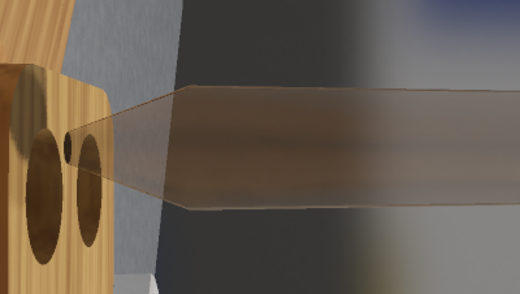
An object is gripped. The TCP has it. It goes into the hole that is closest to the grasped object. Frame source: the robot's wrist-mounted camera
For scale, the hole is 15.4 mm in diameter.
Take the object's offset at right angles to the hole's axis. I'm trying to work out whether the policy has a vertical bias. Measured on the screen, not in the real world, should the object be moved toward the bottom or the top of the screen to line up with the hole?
Bottom

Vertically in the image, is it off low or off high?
High

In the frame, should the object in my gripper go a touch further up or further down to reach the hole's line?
down
